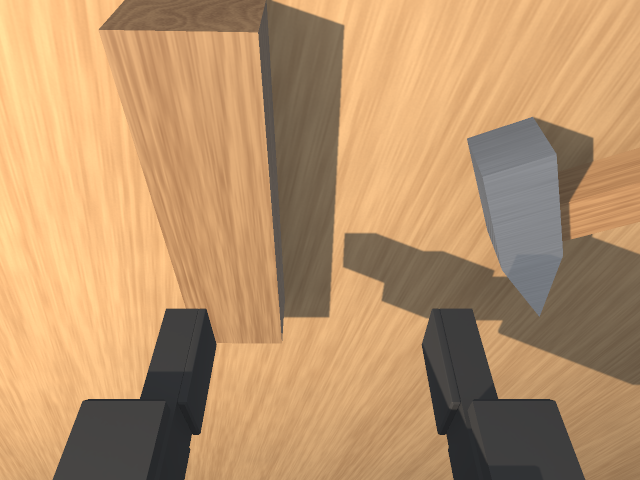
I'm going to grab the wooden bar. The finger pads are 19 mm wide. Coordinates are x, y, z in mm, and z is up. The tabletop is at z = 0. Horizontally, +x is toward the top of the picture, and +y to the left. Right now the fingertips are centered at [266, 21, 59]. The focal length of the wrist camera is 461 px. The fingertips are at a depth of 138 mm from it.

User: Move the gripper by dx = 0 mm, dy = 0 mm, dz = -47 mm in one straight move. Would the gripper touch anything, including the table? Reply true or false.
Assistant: true
